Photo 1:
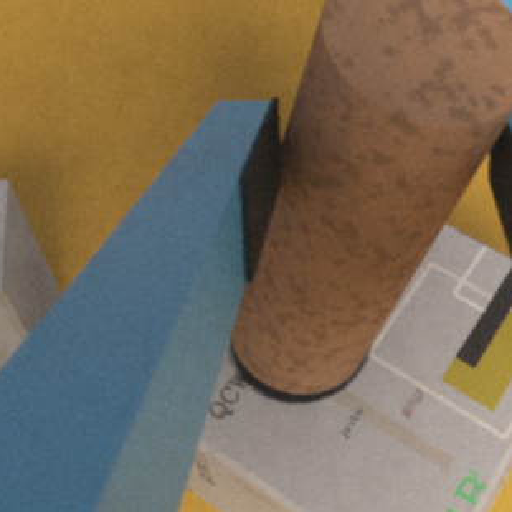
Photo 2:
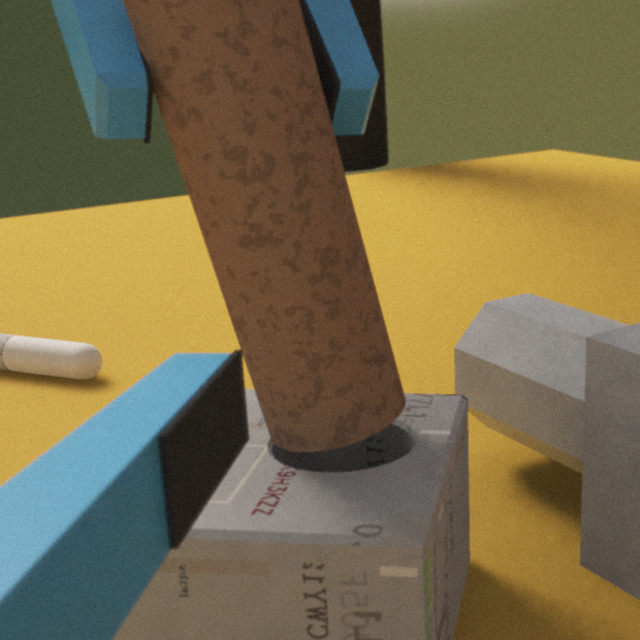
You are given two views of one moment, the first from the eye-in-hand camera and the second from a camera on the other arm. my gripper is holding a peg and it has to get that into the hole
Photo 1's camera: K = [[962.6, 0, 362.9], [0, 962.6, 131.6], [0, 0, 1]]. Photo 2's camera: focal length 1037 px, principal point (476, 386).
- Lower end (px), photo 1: (299, 325)
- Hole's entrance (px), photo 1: (299, 332)
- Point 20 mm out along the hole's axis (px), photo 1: (295, 273)
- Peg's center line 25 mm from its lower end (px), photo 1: (332, 252)
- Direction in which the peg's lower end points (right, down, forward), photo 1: [-0.24, 0.58, 0.78]
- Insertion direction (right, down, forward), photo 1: [-0.02, 0.61, 0.79]
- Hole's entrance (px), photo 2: (342, 440)
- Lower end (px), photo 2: (338, 416)
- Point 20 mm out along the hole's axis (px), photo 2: (336, 325)
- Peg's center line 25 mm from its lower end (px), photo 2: (295, 276)
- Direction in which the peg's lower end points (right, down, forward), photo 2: [0.21, 0.88, 0.42]
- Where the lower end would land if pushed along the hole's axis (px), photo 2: (339, 439)
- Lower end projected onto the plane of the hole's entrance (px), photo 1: (300, 337)

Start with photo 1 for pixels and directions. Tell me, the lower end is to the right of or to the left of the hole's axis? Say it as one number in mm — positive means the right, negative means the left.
0.2

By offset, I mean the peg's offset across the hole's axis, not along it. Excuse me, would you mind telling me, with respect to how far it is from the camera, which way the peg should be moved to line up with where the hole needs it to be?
Farther from the camera

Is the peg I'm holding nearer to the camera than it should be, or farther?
It's nearer than it should be.

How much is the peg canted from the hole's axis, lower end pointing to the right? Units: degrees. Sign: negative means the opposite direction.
-12

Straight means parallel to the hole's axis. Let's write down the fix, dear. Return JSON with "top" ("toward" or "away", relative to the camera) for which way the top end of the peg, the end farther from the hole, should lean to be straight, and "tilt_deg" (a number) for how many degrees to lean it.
{"top": "away", "tilt_deg": 2}

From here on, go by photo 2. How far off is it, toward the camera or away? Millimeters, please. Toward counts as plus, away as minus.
-0.7 mm

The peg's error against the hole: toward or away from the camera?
Away
